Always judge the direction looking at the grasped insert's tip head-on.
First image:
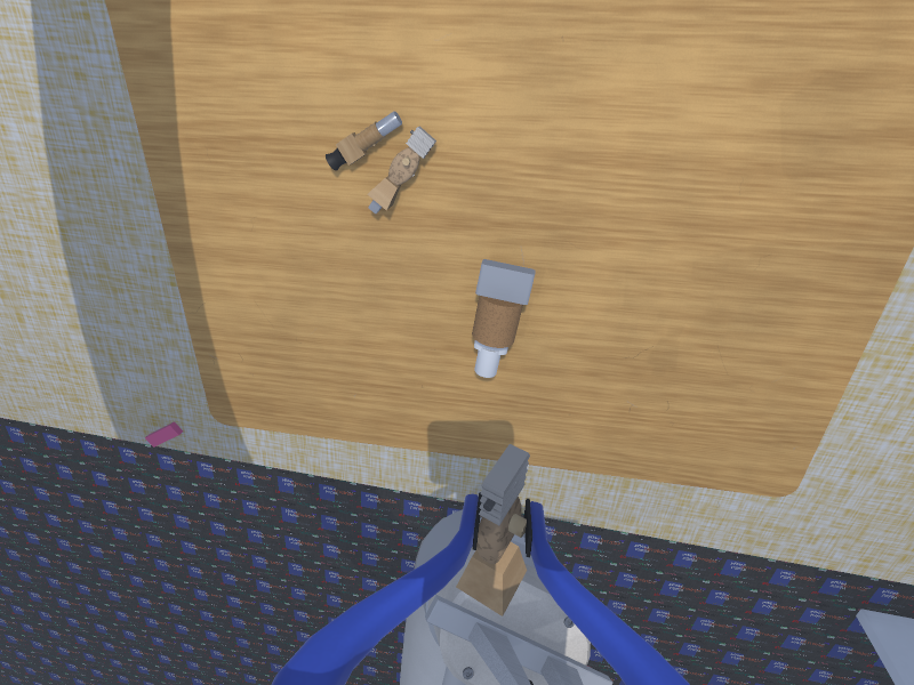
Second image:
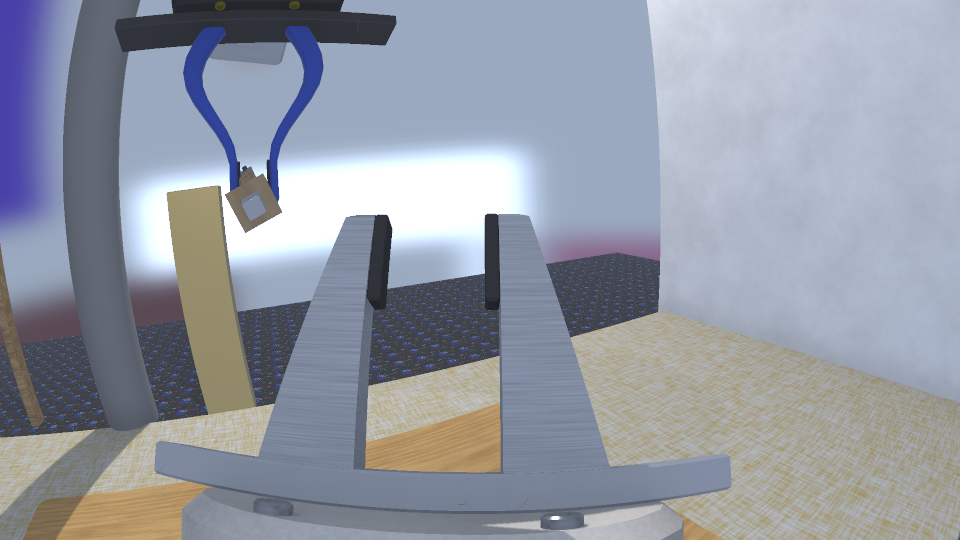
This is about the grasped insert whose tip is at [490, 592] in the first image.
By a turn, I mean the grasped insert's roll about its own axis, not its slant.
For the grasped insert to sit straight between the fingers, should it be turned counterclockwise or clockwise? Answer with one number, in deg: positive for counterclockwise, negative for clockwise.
-24.4
